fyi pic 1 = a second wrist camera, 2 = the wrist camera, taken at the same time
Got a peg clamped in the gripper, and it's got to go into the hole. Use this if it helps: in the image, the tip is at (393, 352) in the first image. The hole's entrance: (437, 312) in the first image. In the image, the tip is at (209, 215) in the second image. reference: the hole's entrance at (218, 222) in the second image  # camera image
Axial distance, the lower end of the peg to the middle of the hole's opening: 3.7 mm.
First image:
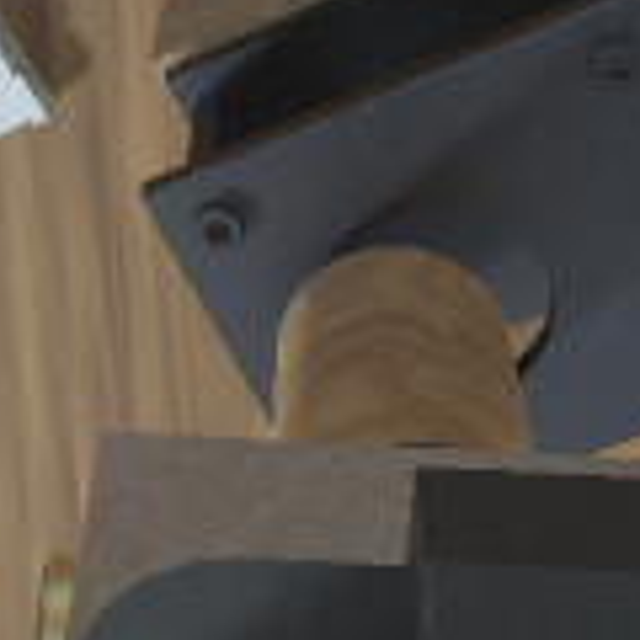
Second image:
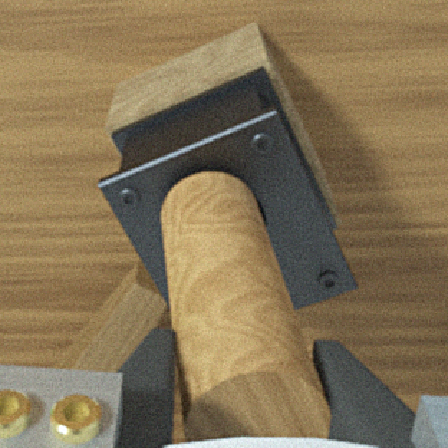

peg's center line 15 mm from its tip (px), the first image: (399, 434)
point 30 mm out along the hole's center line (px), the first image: (459, 515)
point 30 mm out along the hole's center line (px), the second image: (222, 305)
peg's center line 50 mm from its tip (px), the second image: (246, 379)
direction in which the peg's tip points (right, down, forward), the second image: [-0.03, -0.37, 0.93]
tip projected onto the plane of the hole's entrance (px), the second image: (209, 206)
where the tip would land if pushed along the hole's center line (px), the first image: (391, 331)

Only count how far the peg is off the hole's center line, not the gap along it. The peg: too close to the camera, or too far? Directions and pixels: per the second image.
Too close

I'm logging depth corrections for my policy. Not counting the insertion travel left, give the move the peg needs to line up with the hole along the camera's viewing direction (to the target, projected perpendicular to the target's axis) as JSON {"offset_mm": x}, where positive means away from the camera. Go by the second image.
{"offset_mm": 4}

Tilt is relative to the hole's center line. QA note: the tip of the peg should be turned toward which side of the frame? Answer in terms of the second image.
Right

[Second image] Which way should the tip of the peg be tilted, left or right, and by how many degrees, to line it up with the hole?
Right, 6 degrees
